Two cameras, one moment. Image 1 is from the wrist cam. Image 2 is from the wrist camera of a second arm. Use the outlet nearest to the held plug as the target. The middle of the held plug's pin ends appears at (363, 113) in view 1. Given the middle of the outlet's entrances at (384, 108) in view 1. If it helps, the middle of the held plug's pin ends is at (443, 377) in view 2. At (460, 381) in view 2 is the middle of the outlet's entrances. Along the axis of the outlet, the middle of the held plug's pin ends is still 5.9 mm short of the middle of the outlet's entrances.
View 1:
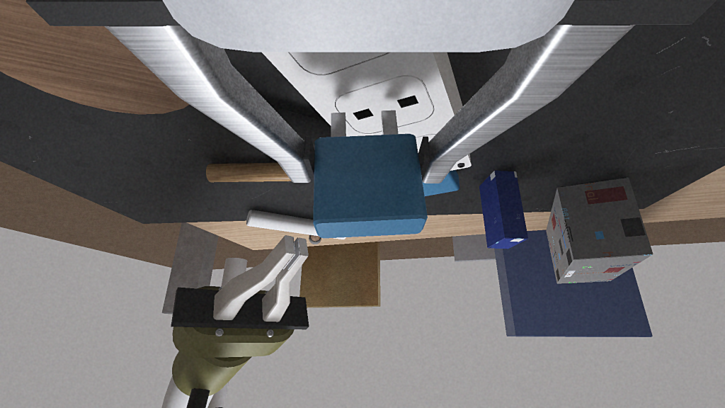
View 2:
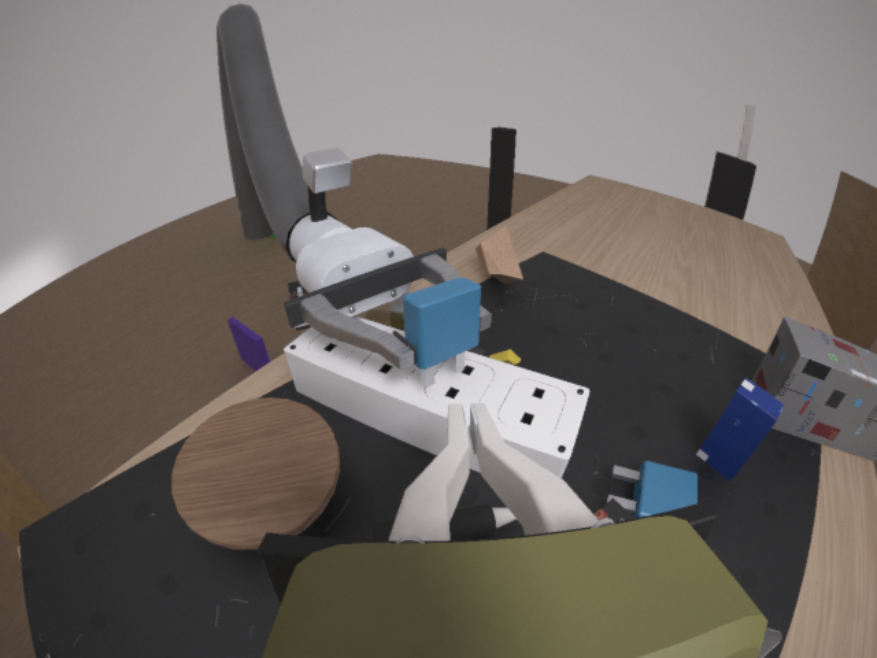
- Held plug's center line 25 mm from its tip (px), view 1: (366, 160)
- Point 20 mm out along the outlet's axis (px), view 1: (385, 145)
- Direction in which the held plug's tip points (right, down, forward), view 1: [-0.05, -0.89, 0.45]
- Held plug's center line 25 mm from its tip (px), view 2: (443, 340)
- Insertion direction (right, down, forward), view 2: [0.00, 0.81, 0.58]
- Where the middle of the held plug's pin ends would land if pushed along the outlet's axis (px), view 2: (443, 384)
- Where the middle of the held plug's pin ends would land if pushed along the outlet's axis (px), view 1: (363, 102)

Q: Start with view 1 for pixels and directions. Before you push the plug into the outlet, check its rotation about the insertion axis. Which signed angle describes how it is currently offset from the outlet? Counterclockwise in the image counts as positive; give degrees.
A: -24°

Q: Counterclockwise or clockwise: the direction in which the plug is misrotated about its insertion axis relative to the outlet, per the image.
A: clockwise

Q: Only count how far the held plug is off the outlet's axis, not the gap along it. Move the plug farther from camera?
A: Yes

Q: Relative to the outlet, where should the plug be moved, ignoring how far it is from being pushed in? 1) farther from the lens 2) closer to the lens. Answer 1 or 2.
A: 1

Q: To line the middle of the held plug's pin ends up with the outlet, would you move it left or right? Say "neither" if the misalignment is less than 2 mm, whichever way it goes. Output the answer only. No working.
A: Right

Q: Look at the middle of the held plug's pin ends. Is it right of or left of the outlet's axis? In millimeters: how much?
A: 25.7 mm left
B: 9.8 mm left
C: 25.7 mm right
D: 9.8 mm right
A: B

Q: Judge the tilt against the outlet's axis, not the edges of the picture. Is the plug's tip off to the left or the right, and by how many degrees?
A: The left, 3°

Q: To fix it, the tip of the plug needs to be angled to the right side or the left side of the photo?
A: It needs to be angled to the right side.

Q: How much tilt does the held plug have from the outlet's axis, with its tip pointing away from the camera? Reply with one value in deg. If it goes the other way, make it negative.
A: 5

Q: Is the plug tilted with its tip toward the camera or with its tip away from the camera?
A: It's tilted 5° with its tip away from the camera.
